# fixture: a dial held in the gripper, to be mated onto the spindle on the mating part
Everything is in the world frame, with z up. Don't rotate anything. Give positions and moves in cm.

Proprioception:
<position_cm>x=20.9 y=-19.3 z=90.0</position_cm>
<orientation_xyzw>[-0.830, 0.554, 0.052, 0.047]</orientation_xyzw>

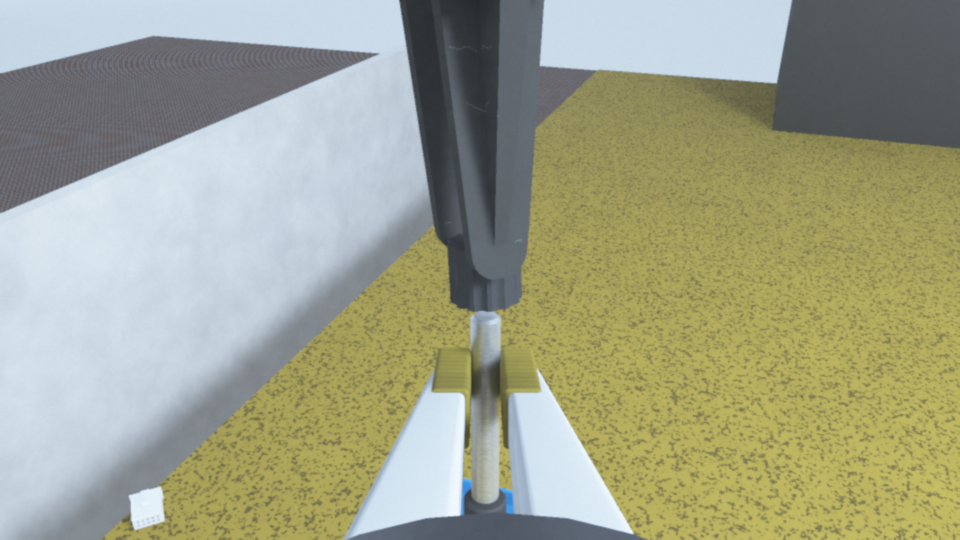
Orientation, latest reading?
[-0.830, 0.554, 0.052, 0.047]

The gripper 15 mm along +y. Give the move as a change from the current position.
x=0.0 y=1.5 z=0.0
